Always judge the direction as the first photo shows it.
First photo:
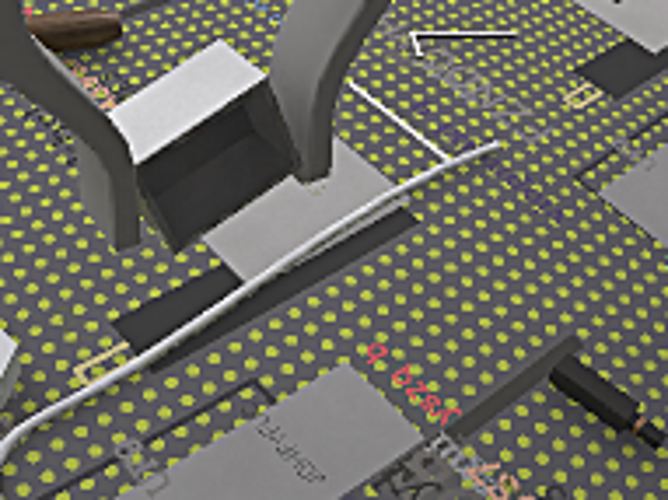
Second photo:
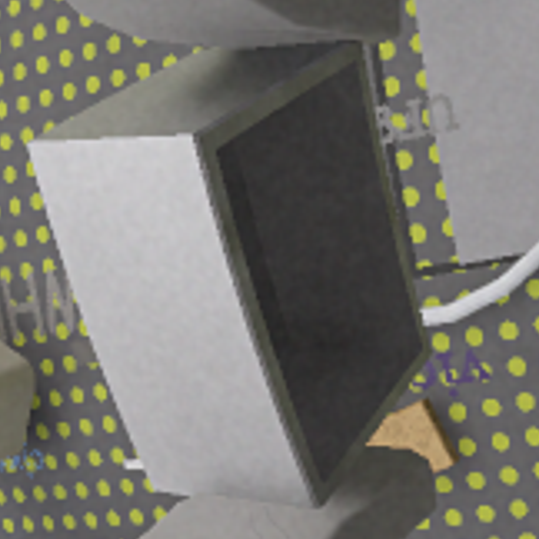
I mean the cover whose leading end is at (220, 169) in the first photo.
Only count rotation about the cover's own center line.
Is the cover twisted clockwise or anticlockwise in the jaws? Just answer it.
anticlockwise
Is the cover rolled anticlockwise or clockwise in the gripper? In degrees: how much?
anticlockwise, 19°
